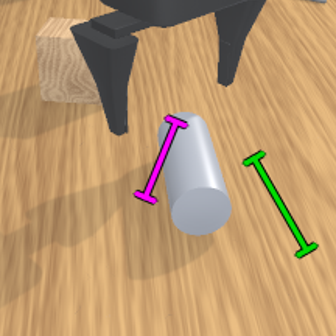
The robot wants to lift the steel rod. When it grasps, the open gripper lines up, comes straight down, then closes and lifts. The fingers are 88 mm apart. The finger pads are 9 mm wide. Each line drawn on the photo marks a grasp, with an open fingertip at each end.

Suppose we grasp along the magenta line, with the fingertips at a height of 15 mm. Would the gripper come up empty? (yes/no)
yes
